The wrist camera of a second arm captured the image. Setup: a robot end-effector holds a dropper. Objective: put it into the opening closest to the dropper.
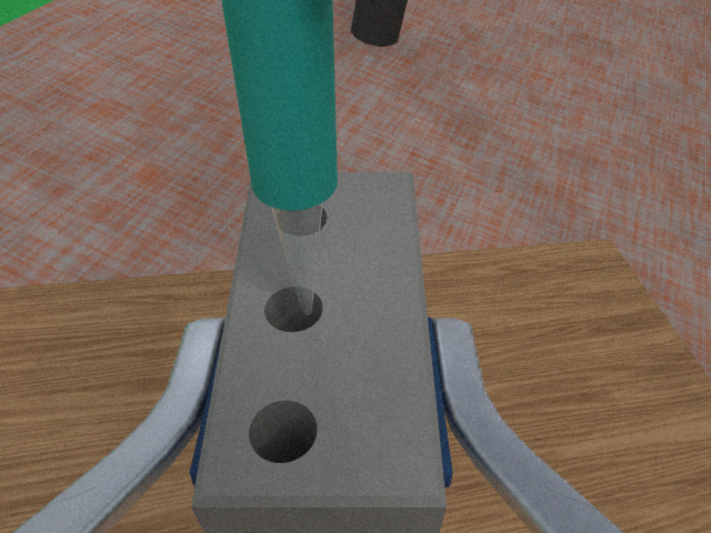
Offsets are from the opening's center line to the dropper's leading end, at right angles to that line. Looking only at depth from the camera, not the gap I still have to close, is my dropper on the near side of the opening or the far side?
It's on the near side.
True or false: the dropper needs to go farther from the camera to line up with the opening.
True
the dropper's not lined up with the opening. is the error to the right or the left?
to the right
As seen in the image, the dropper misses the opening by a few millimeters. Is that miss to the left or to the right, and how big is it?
To the right, 2.3 mm
